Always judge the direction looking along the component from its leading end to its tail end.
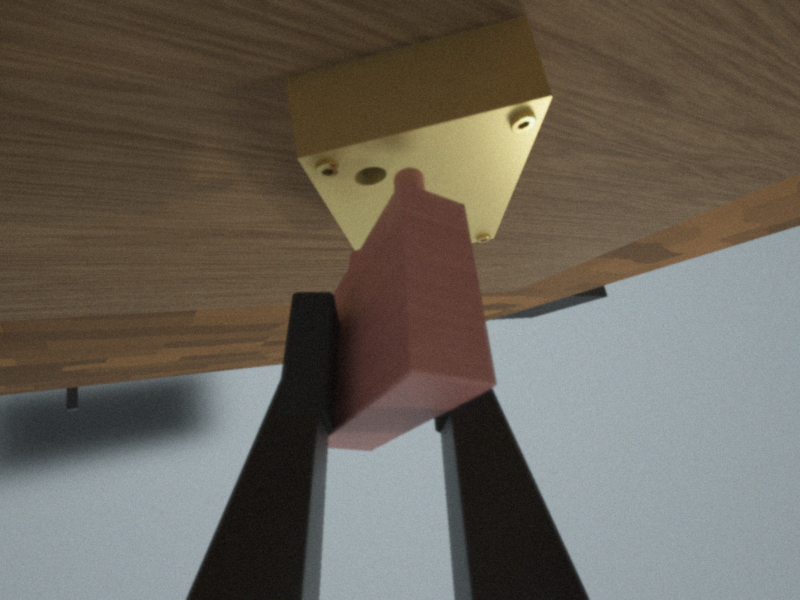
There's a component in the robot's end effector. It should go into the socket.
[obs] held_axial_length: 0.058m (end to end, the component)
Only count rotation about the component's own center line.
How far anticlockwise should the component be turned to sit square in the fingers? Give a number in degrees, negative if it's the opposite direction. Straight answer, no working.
-24

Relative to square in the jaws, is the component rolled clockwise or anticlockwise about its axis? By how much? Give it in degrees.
Anticlockwise, 24°
